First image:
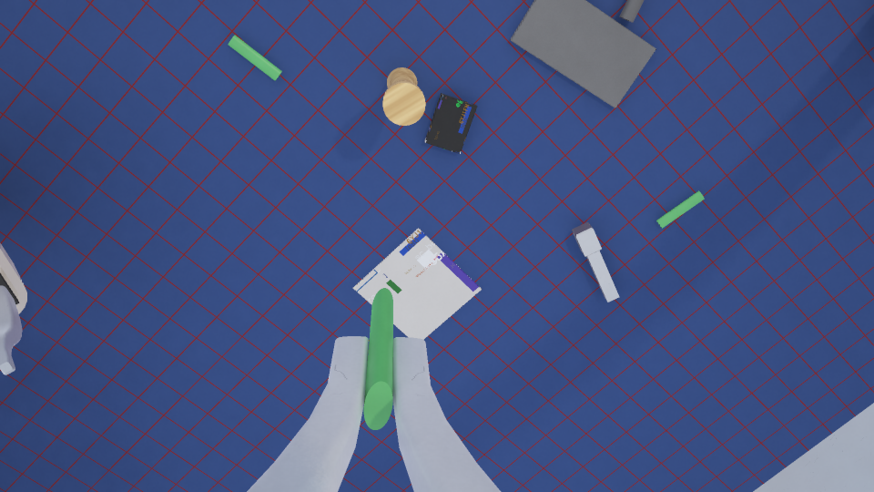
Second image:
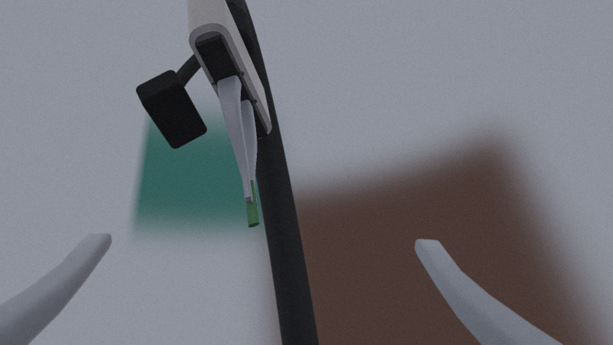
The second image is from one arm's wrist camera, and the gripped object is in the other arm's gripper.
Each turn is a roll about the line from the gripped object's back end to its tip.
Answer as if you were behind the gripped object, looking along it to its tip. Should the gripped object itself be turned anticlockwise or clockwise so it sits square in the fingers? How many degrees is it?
6.4° anticlockwise

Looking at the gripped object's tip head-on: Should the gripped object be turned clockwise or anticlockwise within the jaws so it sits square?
clockwise

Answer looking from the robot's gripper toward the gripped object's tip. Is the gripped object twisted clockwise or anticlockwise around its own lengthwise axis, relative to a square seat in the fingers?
clockwise

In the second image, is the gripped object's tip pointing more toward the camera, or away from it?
toward

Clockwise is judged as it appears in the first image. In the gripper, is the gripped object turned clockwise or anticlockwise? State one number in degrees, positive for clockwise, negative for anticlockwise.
6.4
